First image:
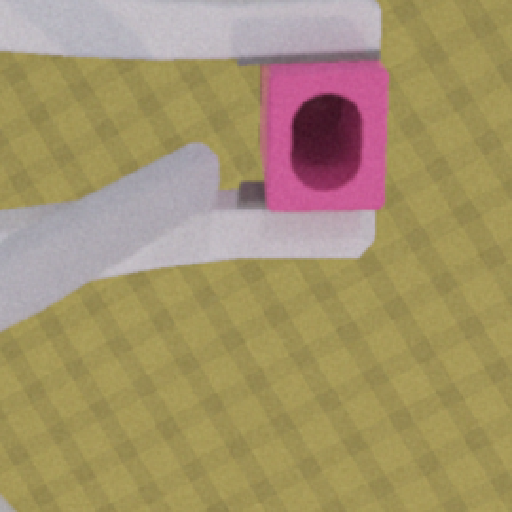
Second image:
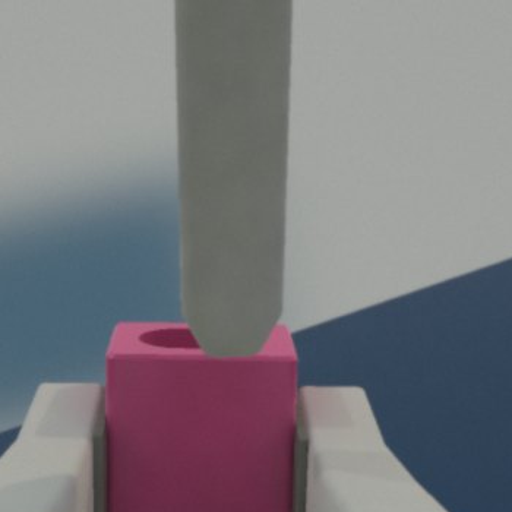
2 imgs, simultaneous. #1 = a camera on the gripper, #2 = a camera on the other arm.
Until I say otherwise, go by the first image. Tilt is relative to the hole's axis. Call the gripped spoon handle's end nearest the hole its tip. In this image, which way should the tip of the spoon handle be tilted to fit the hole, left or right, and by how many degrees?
Left, 19 degrees
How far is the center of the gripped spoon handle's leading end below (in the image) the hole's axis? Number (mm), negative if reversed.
+4
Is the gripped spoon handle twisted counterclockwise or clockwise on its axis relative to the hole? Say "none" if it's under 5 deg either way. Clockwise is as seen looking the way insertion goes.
none
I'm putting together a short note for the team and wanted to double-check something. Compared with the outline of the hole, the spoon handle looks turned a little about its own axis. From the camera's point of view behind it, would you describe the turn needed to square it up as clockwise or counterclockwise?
Clockwise
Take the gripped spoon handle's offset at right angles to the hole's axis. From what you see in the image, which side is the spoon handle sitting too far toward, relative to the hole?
The left
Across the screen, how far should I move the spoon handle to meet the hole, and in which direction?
14 mm to the right
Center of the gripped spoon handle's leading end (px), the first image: [208, 170]
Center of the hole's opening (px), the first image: [326, 142]
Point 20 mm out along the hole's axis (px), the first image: [337, 176]
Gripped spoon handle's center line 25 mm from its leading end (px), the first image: [135, 211]
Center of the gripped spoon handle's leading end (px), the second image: [231, 348]
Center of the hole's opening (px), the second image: [201, 338]
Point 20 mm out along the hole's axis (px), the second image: [204, 140]
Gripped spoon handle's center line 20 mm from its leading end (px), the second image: [233, 142]
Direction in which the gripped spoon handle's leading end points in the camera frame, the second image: [0.02, 0.83, 0.56]
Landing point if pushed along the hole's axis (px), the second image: [231, 376]
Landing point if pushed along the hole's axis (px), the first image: [208, 166]
